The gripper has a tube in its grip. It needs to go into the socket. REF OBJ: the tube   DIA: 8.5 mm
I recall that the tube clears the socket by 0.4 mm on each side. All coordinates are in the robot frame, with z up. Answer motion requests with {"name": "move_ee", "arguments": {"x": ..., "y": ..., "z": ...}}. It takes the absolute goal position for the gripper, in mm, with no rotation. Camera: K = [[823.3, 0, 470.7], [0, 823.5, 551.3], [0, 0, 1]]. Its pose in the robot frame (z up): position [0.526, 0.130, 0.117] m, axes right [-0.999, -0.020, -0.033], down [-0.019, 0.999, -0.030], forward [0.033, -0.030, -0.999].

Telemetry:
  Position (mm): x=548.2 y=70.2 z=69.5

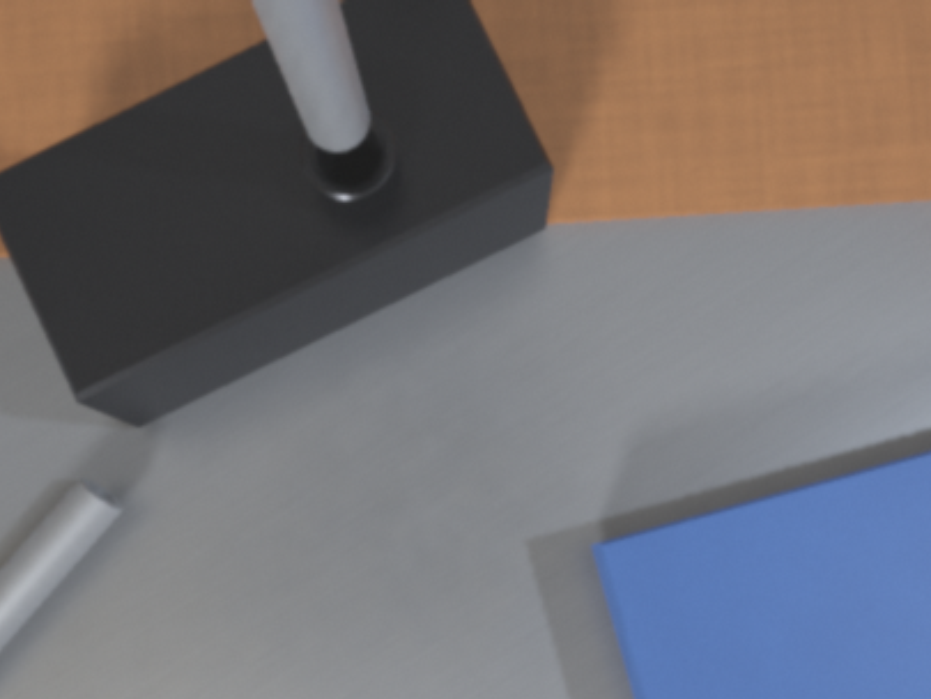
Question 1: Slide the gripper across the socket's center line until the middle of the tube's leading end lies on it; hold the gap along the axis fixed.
{"name": "move_ee", "arguments": {"x": 548.4, "y": 70.0, "z": 69.5}}
